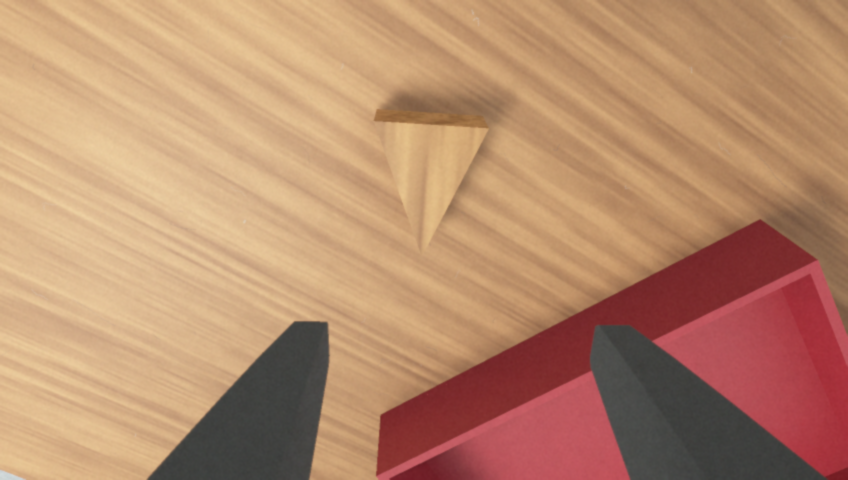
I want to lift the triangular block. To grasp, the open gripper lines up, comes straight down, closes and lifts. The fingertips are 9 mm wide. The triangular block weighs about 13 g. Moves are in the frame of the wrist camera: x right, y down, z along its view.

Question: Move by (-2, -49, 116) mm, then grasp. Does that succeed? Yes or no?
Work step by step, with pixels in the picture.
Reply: Open fingertips: (373, 158) and (500, 160)
Their height above the table: 13 mm
Way in: clear.
The fingers overlap it by 7 mm from their tips.
Width at the pads: 33 mm
Once gripped, the pads press on it about 20° from head-on.
Weight: about 13 g
Center of mass: (427, 163), 3 mm horizontally from the middle of where it's gripped
The pads can hold that.
Answer: Yes

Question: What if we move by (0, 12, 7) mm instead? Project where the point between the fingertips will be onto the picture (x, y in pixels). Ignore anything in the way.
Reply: (459, 397)

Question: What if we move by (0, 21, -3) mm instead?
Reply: (462, 462)

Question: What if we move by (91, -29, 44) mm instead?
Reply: (806, 198)

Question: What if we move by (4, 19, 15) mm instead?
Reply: (476, 421)

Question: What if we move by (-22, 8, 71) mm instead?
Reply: (374, 328)

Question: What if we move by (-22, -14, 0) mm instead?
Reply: (342, 264)

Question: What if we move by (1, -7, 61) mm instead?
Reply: (451, 279)
